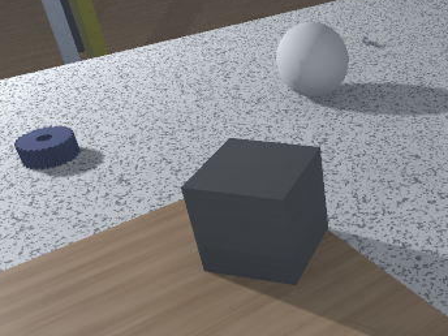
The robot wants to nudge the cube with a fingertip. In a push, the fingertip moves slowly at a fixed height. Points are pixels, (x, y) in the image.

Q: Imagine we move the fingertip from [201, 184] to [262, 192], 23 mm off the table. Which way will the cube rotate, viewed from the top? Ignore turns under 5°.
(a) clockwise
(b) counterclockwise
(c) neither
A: a
